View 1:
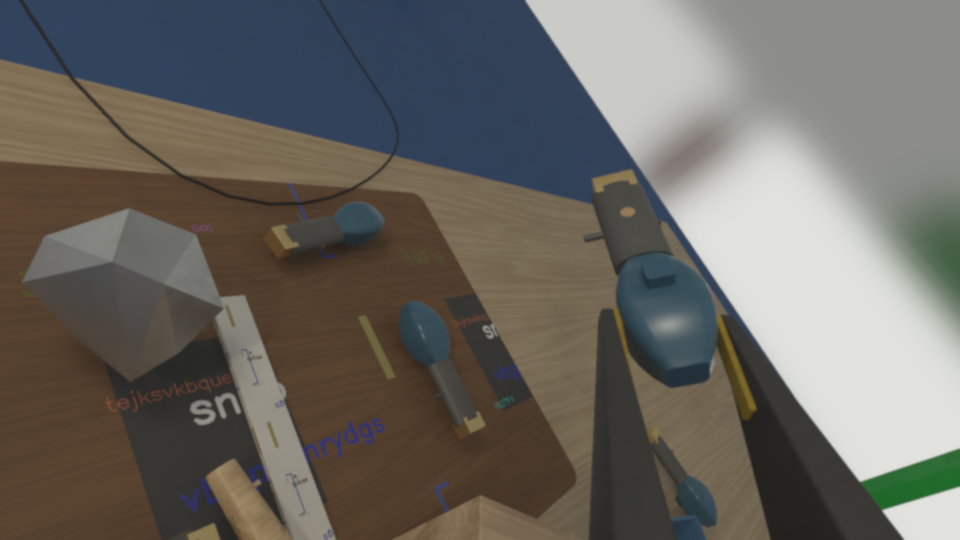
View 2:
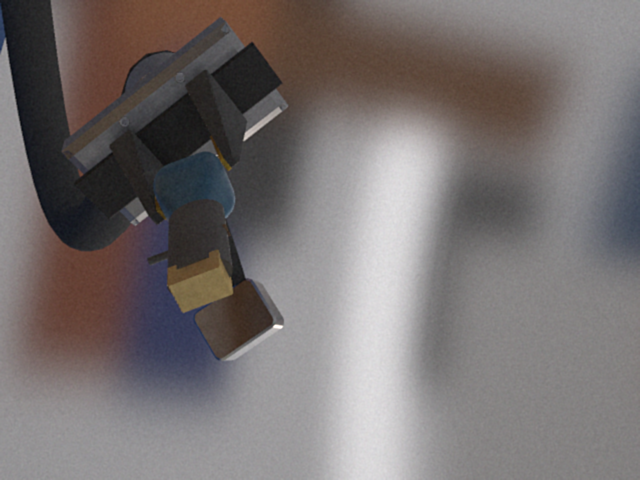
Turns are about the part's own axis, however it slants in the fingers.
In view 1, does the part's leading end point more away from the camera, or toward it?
away

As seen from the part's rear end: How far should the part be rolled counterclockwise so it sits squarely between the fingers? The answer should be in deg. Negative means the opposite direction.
-16
